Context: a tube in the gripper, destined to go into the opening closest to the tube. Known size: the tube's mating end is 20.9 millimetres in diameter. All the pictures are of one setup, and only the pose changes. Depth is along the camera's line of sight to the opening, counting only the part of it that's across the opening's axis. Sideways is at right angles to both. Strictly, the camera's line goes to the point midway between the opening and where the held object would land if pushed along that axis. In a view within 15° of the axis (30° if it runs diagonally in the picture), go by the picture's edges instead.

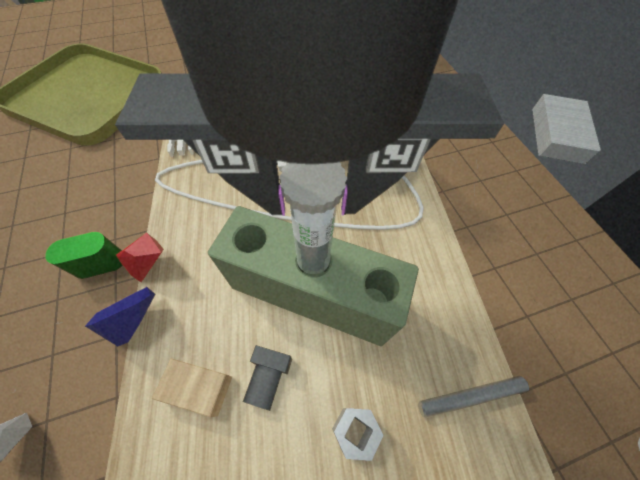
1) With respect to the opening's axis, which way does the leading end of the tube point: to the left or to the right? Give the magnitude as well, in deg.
Left, 0.2°
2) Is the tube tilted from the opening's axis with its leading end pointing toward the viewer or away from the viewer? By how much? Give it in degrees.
Away, 3.0°
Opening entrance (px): (313, 260)
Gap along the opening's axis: 1.8 mm

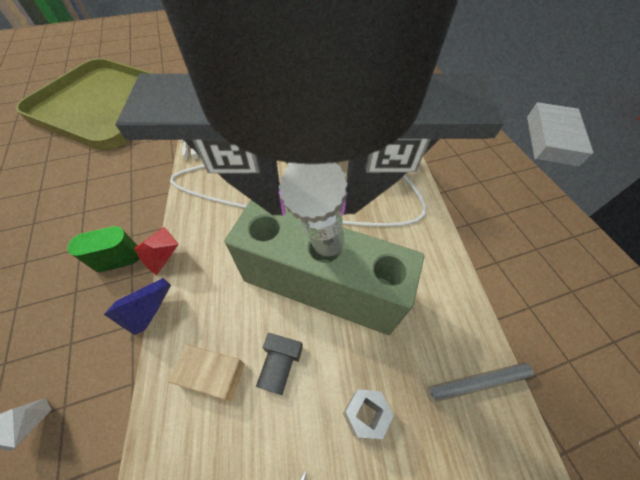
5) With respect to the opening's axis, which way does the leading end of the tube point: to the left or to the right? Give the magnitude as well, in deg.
Right, 5.3°
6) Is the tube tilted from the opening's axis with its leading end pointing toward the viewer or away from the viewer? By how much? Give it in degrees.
Away, 17.5°
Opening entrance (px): (324, 247)
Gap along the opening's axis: 10.2 mm

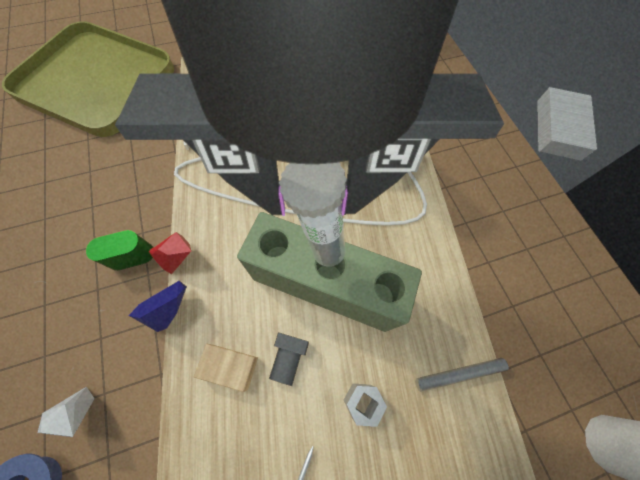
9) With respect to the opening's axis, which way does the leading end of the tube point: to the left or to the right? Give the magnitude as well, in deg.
Right, 7.5°
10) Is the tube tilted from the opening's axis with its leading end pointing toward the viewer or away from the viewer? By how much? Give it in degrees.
Away, 2.0°
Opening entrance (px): (330, 264)
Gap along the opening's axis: 29.2 mm

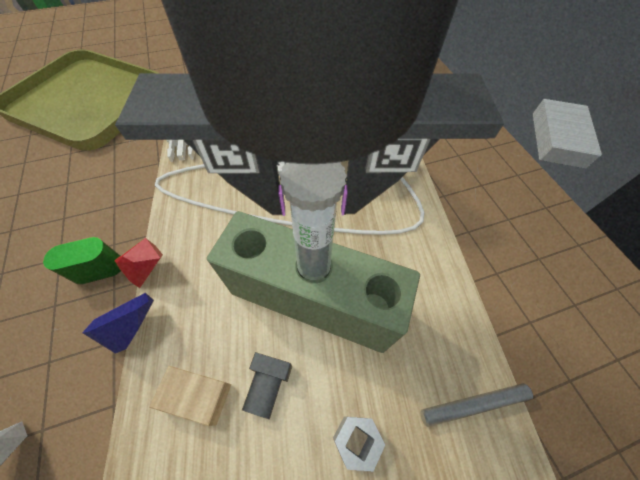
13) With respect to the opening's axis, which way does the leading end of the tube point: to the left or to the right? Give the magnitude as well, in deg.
0.0°
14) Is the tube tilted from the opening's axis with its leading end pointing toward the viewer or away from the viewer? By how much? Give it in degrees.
0.0°
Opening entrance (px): (314, 266)
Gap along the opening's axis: 1.2 mm

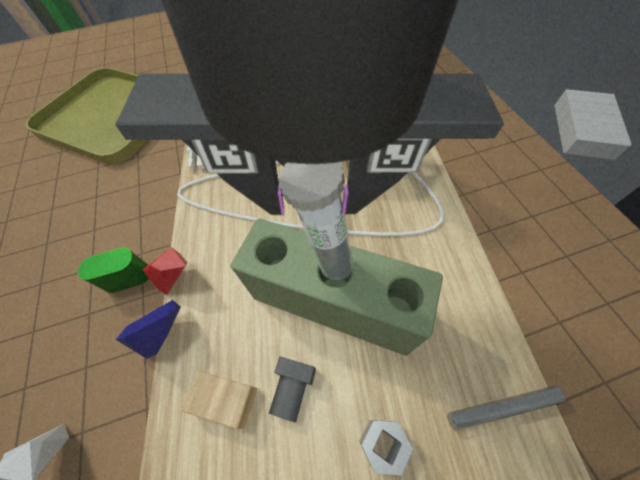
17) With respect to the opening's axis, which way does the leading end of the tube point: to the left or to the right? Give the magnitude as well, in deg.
Right, 7.4°
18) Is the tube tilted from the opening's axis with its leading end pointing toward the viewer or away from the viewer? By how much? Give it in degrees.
Toward, 0.1°
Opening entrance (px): (335, 270)
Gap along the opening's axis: 5.1 mm

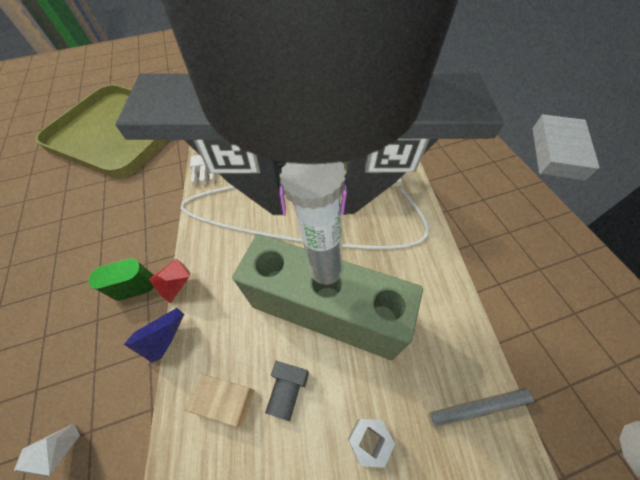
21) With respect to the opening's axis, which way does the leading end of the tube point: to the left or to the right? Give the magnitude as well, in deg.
Right, 3.1°
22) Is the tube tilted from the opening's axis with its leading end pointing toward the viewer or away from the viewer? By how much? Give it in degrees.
Toward, 1.7°
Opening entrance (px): (327, 282)
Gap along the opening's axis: 28.0 mm

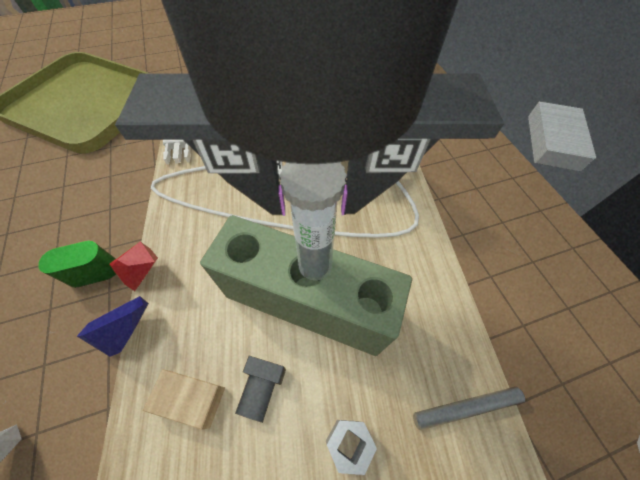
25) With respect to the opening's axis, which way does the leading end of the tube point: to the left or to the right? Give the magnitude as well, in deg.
Right, 0.7°
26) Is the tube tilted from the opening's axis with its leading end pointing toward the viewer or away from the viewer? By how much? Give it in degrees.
Toward, 0.3°
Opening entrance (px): (306, 270)
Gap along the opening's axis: 3.6 mm

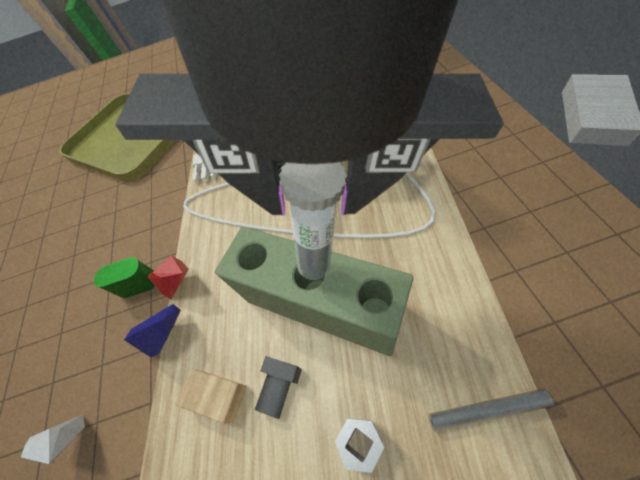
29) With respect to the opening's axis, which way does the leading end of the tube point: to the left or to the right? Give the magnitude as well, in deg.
Left, 9.0°
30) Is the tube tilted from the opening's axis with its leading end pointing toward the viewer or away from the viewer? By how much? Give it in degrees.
Away, 4.4°
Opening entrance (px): (309, 274)
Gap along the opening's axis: 12.7 mm
